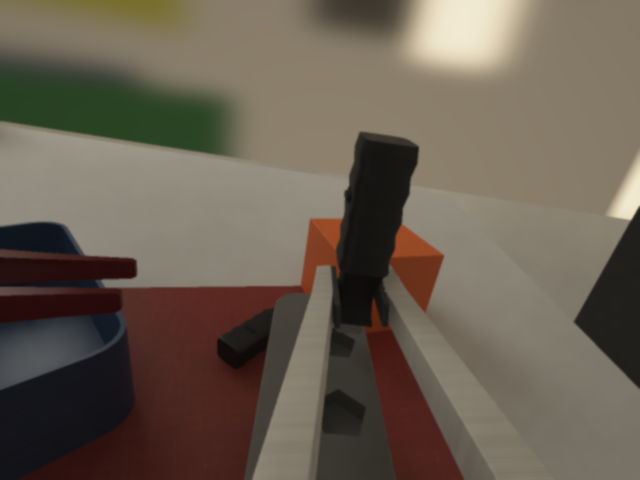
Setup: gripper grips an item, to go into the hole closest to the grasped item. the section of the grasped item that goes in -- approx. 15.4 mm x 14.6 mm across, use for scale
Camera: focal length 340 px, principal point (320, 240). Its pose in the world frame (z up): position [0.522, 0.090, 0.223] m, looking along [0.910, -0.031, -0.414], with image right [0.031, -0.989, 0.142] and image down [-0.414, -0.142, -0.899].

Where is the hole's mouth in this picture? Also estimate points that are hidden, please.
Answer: (334, 342)
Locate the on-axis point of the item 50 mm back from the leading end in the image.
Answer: (372, 207)
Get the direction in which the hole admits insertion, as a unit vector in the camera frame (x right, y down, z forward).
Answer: [-0.14, 0.90, 0.41]
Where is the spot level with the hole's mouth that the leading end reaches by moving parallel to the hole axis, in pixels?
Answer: (343, 339)
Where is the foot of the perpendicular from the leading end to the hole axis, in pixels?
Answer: (338, 325)
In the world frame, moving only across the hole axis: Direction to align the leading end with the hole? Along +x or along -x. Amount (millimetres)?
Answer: -x, 3 mm
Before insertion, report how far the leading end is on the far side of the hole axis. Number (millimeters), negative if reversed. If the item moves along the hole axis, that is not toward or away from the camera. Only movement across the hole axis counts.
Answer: +3
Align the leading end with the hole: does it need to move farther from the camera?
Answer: No
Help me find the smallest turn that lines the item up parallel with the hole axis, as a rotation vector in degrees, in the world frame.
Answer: [0, 0, 0]
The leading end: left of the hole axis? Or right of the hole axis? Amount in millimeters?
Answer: Right, 3 mm
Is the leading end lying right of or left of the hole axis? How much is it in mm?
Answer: Right, 3 mm
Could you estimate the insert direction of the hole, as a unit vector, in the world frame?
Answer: [0.00, 0.00, -1.00]
